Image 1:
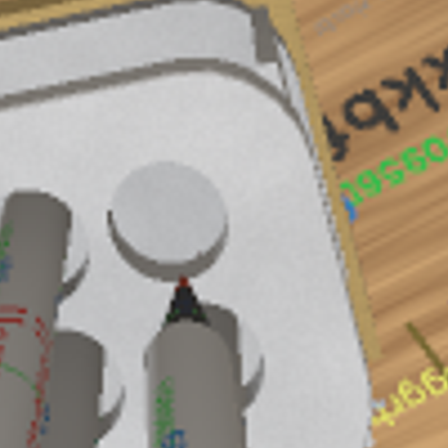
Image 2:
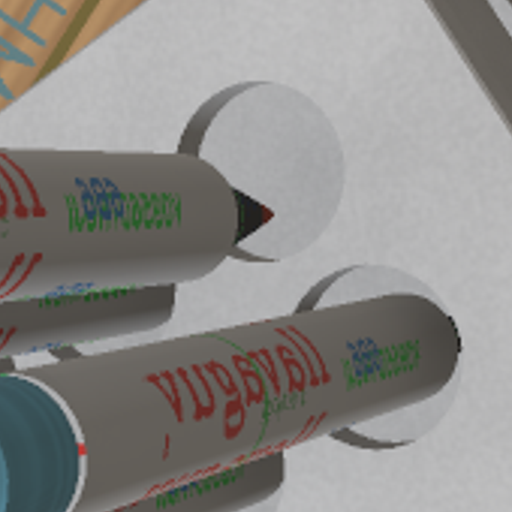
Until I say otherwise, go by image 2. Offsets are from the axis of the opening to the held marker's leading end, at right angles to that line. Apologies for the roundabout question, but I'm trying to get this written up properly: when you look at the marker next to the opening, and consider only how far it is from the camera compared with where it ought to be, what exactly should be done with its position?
Move it farther from the camera
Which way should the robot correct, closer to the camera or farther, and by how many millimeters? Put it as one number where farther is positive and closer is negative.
+3.4 mm
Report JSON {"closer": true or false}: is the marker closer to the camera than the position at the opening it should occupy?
{"closer": true}
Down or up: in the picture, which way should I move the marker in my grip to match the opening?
up
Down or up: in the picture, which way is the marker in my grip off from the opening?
down
